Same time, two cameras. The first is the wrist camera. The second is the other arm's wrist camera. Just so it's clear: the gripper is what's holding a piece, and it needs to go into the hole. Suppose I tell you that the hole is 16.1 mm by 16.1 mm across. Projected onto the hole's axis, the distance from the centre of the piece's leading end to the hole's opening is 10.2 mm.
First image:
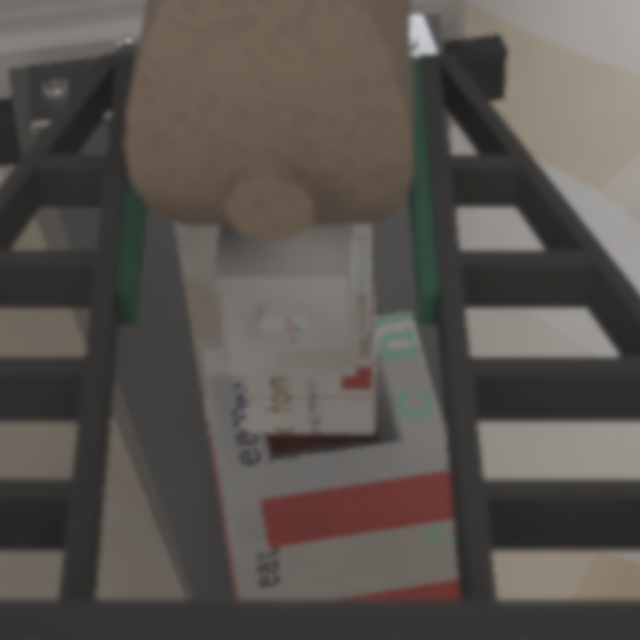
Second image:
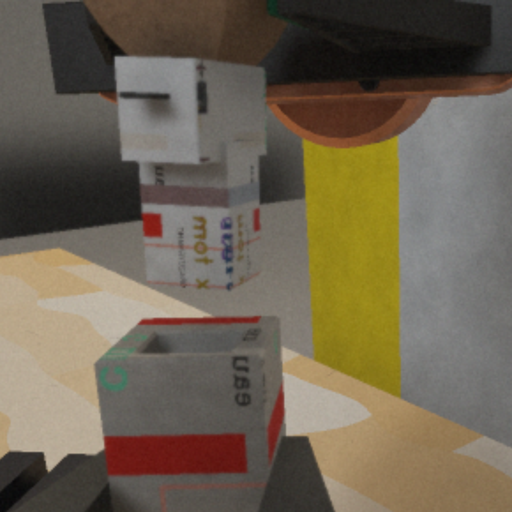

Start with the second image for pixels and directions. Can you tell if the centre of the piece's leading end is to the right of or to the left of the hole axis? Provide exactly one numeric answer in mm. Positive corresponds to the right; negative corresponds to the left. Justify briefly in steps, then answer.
Tip at (206, 280), hole at (191, 341)
Gap along the axis ≈ 10.2 mm
Pushed straight in, it lands at (210, 333)
Its miss has a component of 19.5 px to the right
Scale that way ≈ 5.52 px/mm
Offset = 19.5 / 5.52 = 3.5 mm
=> +3.5
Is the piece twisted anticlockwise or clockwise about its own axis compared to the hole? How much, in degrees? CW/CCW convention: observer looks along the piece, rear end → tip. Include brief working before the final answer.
Across its tip, its midline runs from (168, 277) to (244, 282)
Matched to the hole, that would run from (165, 279) to (247, 281)
So it's rolled about 12° clockwise
=> 12° clockwise
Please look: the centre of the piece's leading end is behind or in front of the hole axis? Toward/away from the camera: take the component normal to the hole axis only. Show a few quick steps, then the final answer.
The second image: tip at (206, 280), hole at (191, 341)
The first image: tip at (309, 382), hole at (323, 397)
Let g be the gap along the axis, d the offset away from the second image's camera, and s the offset to the right in the second image
s ≈ 3.5 mm
In the second image it looks 11.0 mm out along the axis: 0.97 g + 0.24 d = 11.0
In the first image it looks 1.7 mm out along the axis: 0.62 g - 0.74 d - 0.28 s = 1.7
Solving: g = 10.1 mm, d = 4.9 mm
=> behind
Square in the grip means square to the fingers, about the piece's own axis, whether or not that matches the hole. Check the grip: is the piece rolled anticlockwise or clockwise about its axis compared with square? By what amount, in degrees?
3° clockwise
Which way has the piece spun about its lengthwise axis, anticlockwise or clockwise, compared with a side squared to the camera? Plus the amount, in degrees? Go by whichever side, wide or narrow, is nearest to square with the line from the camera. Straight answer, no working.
23° clockwise
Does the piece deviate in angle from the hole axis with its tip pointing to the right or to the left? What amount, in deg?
2° left
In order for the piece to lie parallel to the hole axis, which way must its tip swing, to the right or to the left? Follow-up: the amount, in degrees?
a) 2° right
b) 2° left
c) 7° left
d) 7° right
a
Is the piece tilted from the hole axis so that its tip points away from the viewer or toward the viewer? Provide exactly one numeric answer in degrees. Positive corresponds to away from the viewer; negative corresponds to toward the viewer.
+1
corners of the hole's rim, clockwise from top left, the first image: (250, 357), (372, 339), (399, 438), (270, 458)
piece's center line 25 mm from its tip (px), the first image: (297, 240)
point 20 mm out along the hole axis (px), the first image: (321, 292)
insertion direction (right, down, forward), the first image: [0.03, 0.74, 0.68]
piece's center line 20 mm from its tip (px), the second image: (201, 168)
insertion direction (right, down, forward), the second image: [0.01, 0.95, 0.32]
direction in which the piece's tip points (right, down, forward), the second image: [-0.03, 0.94, 0.33]
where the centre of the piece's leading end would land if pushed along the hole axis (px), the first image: (311, 434)
